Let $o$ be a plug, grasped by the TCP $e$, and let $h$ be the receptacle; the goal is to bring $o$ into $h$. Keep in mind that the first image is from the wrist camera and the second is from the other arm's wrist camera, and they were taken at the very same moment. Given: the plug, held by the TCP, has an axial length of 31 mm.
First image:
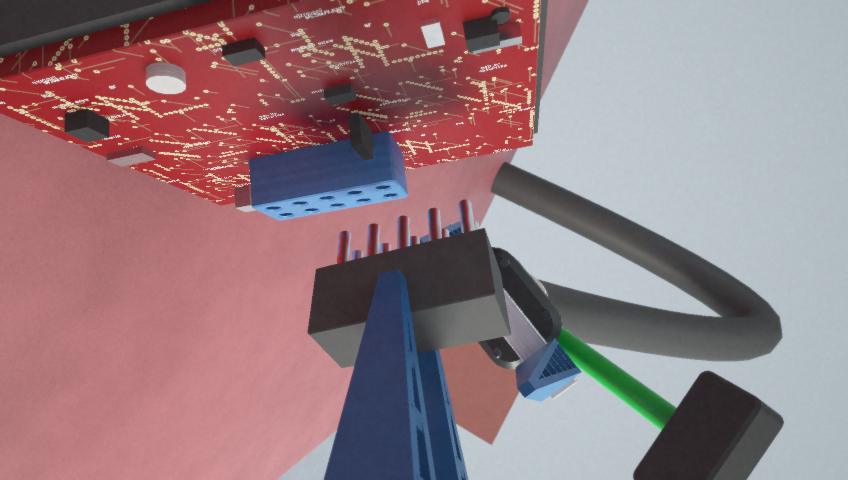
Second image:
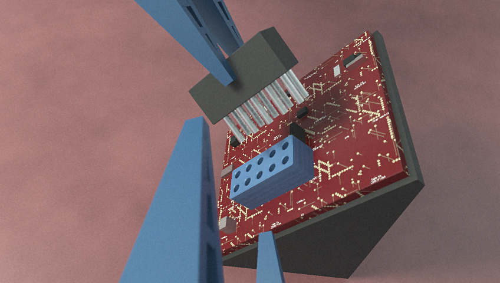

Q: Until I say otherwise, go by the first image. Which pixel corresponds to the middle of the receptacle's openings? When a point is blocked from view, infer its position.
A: [332, 202]
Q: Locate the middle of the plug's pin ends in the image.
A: [408, 230]
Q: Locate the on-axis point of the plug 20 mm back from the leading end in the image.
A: [410, 293]
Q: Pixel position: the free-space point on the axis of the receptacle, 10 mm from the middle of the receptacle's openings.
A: [335, 236]
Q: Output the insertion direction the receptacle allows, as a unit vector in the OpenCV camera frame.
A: [-0.13, -0.97, 0.20]
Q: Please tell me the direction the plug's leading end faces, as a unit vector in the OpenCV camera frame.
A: [-0.04, -0.75, 0.66]
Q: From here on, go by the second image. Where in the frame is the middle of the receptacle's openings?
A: [259, 167]
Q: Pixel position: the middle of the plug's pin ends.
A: [273, 119]
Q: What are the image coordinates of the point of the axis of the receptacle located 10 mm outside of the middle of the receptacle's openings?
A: [243, 157]
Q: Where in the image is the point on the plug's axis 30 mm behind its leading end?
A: [231, 61]
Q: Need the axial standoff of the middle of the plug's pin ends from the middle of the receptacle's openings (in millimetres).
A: 13 mm
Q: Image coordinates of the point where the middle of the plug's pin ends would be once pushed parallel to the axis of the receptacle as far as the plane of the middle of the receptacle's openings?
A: [294, 134]
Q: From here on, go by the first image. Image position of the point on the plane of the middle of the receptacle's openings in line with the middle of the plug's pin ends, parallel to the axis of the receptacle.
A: [402, 181]
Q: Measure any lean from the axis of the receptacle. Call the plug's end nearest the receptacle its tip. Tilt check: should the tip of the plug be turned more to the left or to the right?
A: left
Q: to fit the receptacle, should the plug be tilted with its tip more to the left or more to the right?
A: left
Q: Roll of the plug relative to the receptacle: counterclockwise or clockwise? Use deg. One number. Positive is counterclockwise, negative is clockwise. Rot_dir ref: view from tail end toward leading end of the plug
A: 5
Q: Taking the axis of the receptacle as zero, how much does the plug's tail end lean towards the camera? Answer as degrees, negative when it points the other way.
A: 30
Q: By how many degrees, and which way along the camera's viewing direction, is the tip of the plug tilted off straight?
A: 30° away from the camera
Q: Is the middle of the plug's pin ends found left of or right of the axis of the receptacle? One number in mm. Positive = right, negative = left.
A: 19
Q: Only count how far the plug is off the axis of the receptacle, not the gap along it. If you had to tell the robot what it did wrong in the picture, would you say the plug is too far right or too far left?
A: I'd say it's too far right.
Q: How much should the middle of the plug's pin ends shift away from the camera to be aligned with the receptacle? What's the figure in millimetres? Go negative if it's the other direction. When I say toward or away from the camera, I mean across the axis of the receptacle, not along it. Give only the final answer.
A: 12
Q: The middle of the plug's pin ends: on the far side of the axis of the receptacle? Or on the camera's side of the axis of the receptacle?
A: camera's side
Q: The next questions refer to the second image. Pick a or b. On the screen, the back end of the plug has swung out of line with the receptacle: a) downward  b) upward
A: b
